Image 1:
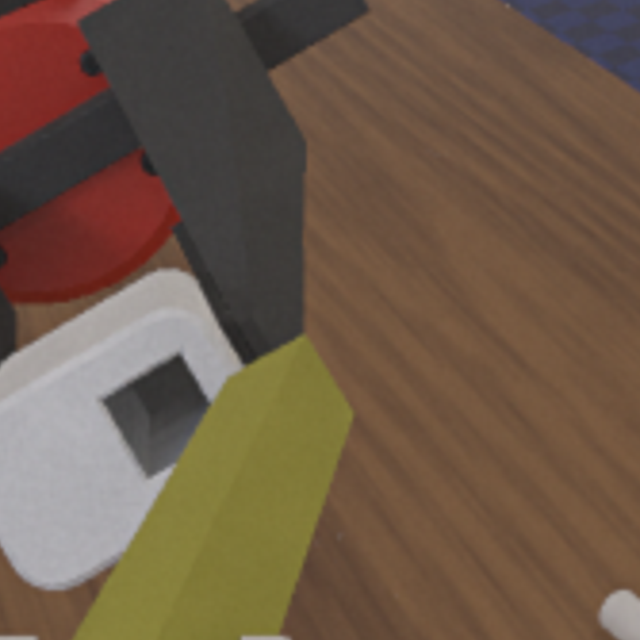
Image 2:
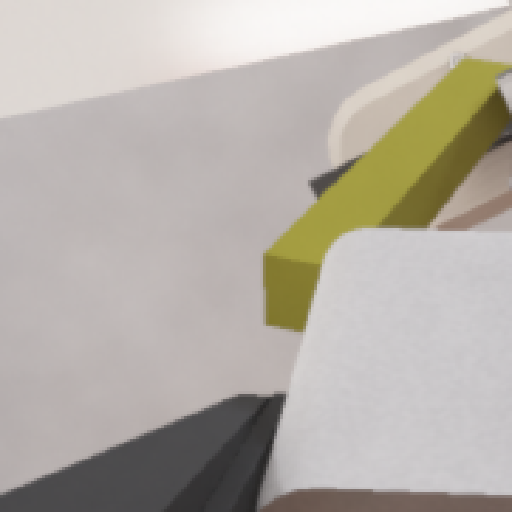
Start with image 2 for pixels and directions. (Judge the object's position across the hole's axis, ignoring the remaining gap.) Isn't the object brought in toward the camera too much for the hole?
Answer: No

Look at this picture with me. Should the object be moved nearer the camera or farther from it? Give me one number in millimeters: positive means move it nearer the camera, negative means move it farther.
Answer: +6.0 mm

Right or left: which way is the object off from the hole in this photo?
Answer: It's off to the left.

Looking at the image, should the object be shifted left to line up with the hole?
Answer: No

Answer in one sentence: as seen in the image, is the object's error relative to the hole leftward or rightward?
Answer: Its error is leftward.

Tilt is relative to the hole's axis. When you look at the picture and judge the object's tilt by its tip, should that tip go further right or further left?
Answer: The tip should go further right.
